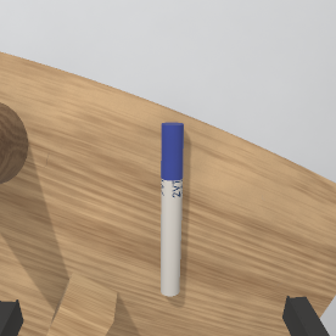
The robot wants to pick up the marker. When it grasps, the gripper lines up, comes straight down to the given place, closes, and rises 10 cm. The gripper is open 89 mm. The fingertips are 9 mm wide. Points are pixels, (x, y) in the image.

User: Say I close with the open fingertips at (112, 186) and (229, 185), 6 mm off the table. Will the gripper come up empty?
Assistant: No
